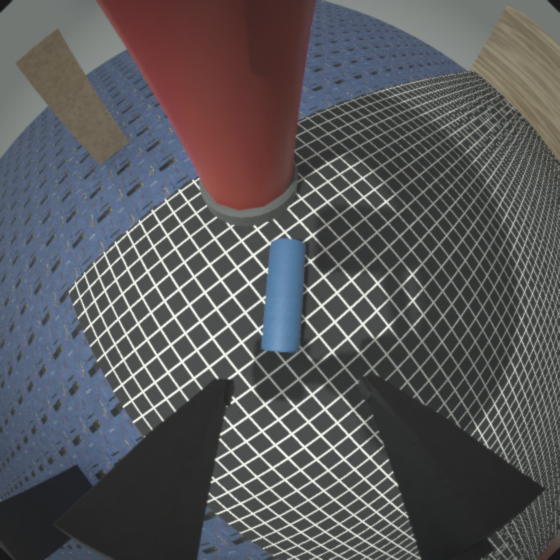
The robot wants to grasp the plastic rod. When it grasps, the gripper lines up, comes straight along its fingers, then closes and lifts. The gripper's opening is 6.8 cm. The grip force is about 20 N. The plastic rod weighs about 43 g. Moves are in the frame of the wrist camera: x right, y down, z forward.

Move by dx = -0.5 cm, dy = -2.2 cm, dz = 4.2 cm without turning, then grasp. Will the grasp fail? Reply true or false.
true

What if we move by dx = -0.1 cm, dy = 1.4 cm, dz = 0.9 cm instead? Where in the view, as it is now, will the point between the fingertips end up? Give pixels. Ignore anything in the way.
[293, 399]

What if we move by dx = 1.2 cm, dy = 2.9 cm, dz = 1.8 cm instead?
[312, 412]

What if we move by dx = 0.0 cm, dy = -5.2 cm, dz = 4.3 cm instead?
[293, 285]
